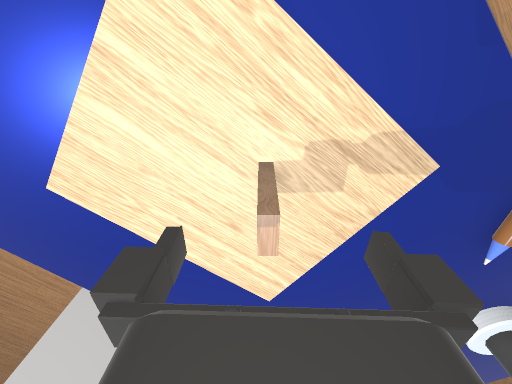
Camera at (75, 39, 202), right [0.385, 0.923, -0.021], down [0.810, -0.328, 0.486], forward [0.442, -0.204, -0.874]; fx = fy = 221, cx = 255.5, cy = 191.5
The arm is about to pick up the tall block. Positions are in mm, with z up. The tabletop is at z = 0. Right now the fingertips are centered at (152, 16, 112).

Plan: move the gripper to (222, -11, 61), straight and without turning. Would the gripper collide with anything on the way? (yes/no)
no

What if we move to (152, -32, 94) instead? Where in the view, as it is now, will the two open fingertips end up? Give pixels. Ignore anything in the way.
(129, 240) and (278, 244)

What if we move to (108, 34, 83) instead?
(186, 136) and (365, 140)

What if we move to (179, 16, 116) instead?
(207, 277) and (378, 281)

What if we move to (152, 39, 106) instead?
(225, 219) and (408, 224)

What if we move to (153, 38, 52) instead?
(234, 178) and (363, 181)

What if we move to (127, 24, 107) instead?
(175, 192) and (371, 196)

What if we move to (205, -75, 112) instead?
(115, 327) and (249, 332)
